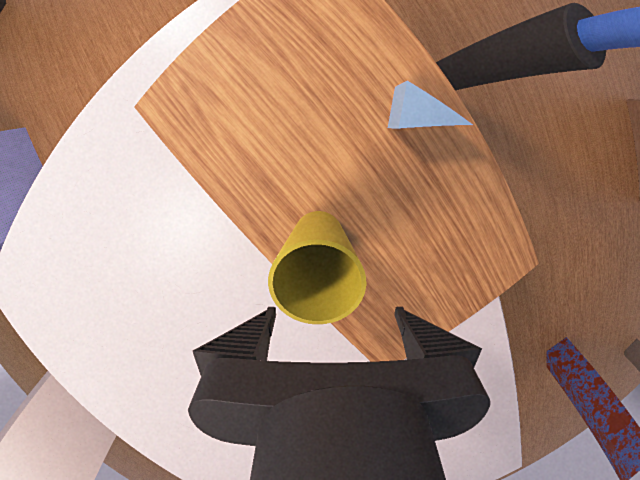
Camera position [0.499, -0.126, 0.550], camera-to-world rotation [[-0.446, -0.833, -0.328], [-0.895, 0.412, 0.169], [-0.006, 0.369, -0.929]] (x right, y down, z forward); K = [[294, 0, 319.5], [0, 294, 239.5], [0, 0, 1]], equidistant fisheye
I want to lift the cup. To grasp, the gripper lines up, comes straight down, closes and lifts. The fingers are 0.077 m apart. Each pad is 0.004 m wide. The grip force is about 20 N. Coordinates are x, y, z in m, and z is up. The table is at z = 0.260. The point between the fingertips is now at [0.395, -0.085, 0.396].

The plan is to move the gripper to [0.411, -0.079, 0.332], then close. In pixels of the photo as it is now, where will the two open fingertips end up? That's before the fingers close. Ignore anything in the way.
[270, 254] and [364, 254]

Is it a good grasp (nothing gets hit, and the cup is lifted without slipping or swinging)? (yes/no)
yes

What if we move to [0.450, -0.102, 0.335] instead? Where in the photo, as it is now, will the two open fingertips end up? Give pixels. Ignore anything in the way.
[270, 202] and [372, 203]

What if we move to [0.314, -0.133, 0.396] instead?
[388, 365] and [478, 356]

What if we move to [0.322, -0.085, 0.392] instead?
[325, 375] and [421, 371]

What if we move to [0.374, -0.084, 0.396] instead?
[290, 334] and [402, 333]

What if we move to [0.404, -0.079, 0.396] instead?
[261, 304] and [381, 305]

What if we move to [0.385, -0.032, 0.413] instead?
[214, 361] and [328, 367]

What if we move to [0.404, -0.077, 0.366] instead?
[266, 282] and [372, 283]
